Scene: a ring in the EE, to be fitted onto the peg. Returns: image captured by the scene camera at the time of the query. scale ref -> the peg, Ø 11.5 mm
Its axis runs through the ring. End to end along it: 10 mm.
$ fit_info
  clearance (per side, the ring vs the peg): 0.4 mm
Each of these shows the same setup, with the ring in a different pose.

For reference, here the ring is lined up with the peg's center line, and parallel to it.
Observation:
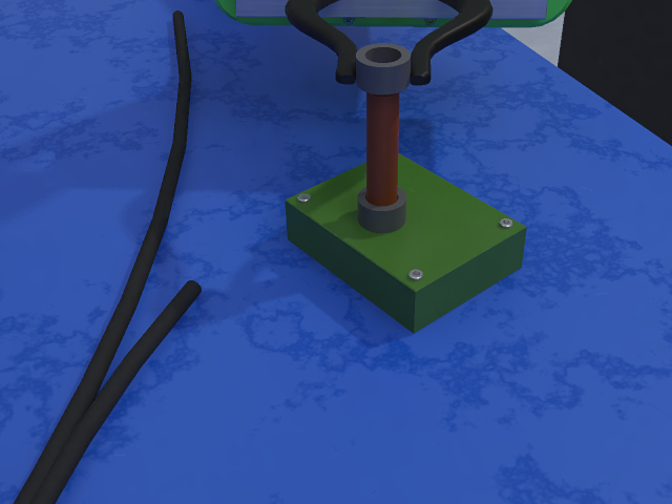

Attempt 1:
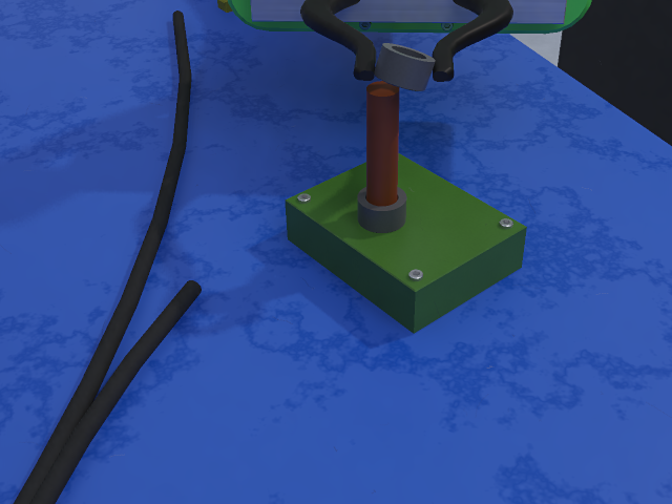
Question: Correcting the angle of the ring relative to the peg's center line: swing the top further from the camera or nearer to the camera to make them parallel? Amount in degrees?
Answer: 15° nearer
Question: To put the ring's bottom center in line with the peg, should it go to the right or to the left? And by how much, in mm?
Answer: 5.6 mm left
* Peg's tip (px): (382, 88)
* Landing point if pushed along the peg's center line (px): (399, 94)
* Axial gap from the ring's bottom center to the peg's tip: 4.5 mm

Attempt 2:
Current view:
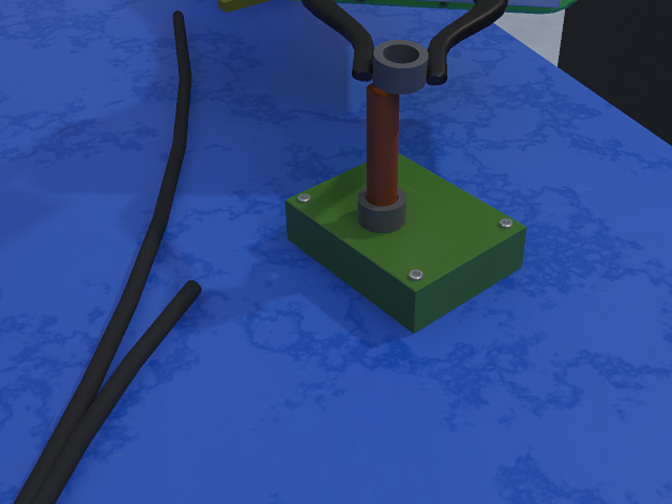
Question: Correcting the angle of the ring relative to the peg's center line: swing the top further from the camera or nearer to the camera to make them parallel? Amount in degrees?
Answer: 5° further
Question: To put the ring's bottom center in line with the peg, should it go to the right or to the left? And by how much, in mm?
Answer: 5.4 mm left
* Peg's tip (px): (382, 88)
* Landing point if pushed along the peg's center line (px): (398, 87)
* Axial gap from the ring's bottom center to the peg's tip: 2.7 mm
